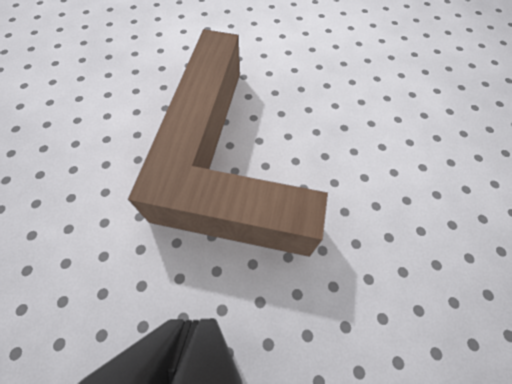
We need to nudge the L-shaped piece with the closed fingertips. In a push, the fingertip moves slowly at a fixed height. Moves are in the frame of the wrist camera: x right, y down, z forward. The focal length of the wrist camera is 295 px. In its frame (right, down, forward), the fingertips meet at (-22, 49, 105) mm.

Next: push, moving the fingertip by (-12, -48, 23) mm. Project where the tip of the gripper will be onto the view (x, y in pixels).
(176, 194)

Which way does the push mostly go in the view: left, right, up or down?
up

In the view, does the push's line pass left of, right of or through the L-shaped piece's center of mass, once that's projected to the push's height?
Left of it

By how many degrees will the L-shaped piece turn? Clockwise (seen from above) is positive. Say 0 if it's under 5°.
7
